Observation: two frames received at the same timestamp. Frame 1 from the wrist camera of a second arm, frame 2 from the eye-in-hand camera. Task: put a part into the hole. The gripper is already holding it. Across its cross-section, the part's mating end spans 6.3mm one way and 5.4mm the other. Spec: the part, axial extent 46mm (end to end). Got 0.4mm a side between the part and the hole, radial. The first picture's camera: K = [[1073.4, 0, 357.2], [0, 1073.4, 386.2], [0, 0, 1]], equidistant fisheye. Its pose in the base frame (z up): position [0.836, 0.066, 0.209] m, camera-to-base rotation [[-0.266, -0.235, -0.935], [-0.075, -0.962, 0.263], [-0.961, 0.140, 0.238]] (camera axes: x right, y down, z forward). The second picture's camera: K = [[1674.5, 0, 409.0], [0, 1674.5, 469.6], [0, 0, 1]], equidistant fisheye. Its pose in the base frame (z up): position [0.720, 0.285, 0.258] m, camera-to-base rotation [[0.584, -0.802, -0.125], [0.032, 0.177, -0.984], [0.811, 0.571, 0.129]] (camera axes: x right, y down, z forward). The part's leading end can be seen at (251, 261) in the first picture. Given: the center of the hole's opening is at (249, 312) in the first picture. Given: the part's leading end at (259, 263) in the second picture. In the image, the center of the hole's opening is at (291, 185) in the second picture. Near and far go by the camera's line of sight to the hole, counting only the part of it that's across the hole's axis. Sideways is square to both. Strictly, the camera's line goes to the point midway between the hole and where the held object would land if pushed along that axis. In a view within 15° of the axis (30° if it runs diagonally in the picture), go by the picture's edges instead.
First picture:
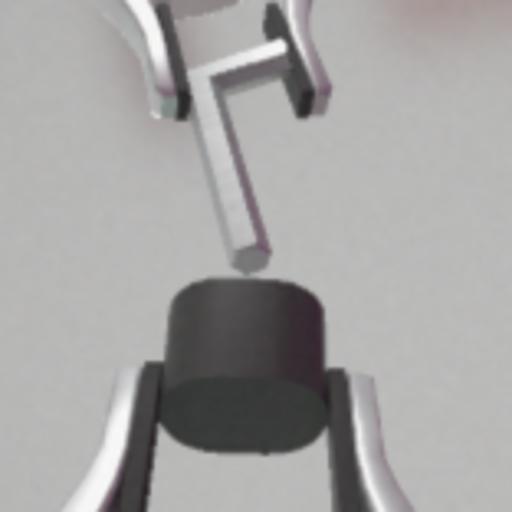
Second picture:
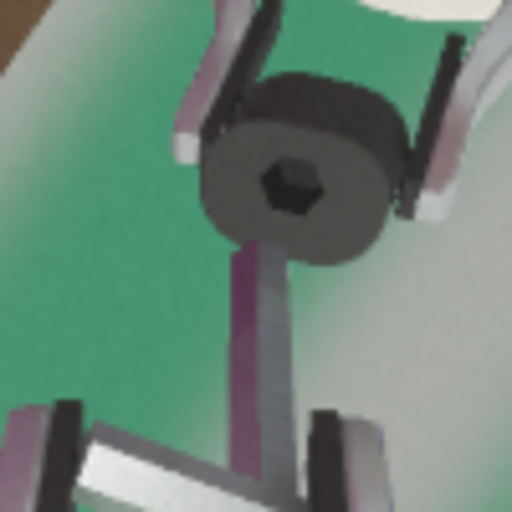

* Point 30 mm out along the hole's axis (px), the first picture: (255, 162)
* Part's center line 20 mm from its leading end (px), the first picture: (225, 170)
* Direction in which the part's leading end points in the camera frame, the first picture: [0.26, 0.76, -0.59]
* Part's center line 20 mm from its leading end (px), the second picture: (261, 370)
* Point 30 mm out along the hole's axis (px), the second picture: (223, 311)
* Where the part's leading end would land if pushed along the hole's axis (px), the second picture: (285, 214)
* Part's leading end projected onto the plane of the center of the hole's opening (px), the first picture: (248, 330)
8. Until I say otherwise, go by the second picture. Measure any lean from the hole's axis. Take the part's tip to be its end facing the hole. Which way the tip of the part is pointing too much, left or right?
It points too much to the left.
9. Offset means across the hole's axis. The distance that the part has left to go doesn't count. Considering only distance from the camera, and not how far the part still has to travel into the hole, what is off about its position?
It is too far from the camera
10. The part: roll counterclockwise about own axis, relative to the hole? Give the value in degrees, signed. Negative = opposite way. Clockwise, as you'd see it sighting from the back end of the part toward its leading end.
-16
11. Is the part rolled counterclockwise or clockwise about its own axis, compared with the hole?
Clockwise
